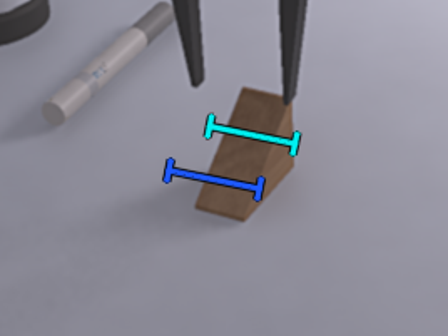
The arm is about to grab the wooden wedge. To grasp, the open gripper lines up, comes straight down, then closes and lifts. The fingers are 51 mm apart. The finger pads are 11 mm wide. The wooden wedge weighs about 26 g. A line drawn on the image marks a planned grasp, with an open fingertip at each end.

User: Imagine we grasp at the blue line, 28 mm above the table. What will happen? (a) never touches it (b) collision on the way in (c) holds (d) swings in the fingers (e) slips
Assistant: a
